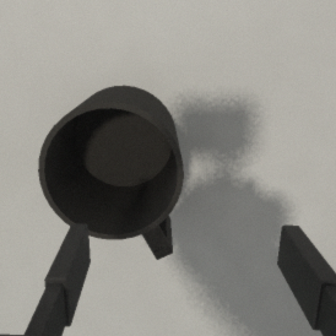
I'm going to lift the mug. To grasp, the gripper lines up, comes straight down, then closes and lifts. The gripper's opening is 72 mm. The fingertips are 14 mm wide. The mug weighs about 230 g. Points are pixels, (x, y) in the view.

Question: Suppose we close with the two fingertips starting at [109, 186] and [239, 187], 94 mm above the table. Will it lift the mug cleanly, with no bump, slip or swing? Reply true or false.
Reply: false
